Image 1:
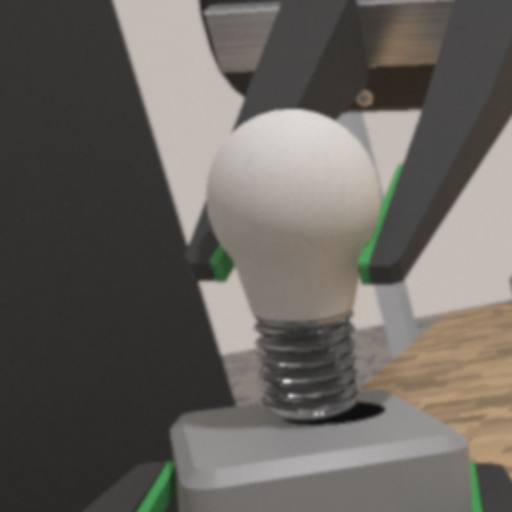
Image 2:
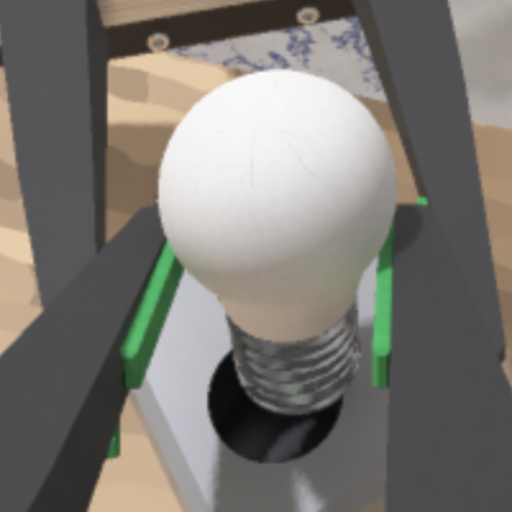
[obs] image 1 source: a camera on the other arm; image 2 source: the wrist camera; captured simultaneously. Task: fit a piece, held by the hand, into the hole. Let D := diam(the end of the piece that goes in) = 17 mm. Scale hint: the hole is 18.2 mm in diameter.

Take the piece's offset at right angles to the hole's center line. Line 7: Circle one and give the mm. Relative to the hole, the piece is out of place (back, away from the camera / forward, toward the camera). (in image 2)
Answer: Back, away from the camera, 3.2 mm
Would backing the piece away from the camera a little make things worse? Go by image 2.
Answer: Yes
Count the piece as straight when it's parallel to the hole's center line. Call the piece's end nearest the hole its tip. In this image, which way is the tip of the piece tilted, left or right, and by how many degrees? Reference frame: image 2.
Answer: Right, 3 degrees
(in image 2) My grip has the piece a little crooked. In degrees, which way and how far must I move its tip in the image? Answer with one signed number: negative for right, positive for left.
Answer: 3°
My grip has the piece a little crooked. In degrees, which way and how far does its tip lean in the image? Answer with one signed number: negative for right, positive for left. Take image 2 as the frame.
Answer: -3°
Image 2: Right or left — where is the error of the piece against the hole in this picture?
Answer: Right
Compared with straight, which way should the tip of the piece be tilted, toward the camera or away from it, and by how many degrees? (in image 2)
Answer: Away from the camera, 10°
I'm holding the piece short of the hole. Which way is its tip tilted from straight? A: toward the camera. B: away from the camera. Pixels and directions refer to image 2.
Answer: A
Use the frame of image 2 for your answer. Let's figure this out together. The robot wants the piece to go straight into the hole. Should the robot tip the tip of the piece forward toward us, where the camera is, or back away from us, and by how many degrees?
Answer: Back away from us, 10 degrees.
